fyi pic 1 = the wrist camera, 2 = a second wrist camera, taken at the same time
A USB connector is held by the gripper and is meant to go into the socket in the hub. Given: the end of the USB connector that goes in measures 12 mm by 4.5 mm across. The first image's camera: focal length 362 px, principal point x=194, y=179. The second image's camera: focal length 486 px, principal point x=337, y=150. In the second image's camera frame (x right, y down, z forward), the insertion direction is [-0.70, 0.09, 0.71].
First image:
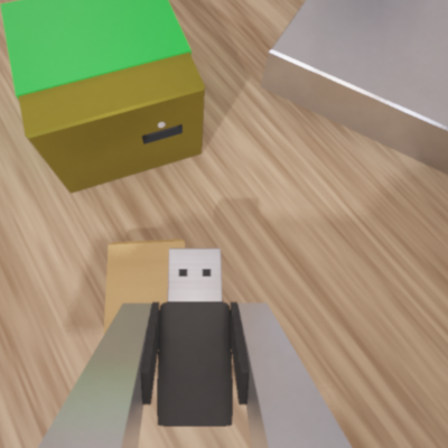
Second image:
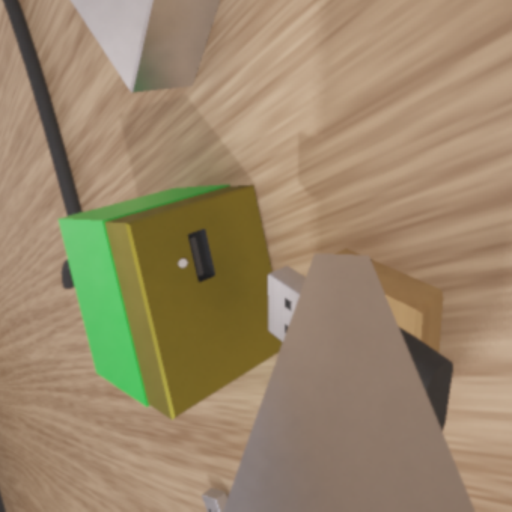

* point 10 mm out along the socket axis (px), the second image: x=223, y=258
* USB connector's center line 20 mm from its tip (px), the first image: x=194, y=343
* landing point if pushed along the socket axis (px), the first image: x=150, y=124
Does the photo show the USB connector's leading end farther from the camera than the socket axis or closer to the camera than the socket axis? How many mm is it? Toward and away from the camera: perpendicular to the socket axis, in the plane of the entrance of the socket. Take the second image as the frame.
4.4 mm closer
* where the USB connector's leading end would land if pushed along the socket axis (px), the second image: x=179, y=277
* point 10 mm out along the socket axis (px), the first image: x=173, y=162
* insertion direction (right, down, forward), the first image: [-0.33, -0.85, 0.40]
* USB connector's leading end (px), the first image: x=194, y=250
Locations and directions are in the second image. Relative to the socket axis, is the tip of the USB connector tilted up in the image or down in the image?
up
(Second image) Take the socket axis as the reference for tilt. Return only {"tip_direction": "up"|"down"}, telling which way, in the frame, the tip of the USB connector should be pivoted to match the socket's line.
{"tip_direction": "down"}
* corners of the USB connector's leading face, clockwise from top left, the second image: x=267, y=273, x=287, y=264, x=286, y=320, x=267, y=330
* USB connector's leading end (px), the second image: x=277, y=297
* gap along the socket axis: 37.6 mm
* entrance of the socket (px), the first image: x=162, y=134
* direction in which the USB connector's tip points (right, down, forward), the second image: [-0.71, -0.24, 0.66]
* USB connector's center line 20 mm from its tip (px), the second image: x=358, y=354
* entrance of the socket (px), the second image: x=201, y=255
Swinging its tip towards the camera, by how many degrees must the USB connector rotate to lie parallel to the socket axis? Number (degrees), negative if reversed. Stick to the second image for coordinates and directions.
-8.4
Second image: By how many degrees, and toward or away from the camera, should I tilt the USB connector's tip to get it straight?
8.4 degrees, away from the camera.
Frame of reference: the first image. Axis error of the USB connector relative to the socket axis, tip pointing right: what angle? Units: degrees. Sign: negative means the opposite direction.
18.9
